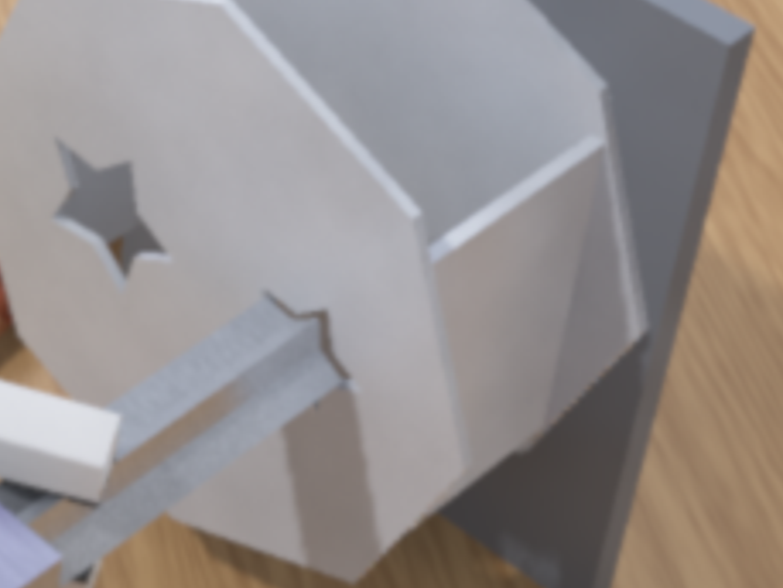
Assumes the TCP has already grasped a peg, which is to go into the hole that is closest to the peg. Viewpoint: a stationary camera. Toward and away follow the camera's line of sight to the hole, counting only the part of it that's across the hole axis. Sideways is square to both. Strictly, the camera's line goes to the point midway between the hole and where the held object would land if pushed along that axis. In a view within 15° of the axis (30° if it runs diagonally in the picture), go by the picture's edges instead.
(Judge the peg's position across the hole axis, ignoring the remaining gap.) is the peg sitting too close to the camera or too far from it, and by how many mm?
too close to the camera, 2.5 mm
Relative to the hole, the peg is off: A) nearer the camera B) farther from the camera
A
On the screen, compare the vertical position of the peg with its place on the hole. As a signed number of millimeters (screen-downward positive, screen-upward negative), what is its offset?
-1.0 mm
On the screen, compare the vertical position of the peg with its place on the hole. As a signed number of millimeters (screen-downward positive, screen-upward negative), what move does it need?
+1.0 mm
